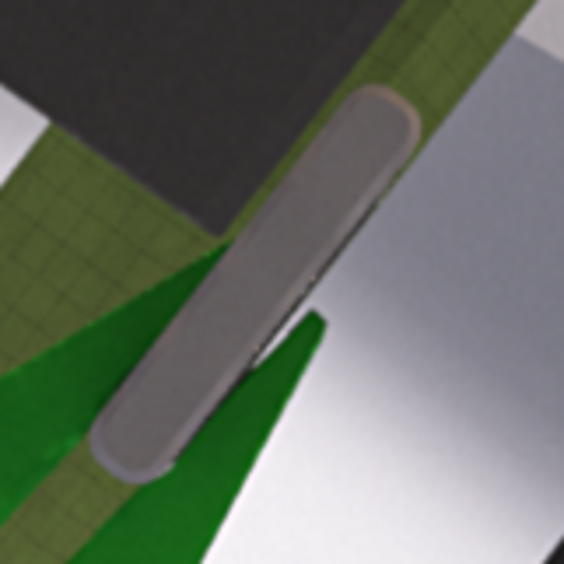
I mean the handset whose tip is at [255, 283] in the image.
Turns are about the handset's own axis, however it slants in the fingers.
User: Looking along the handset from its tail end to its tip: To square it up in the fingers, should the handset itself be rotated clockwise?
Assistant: No
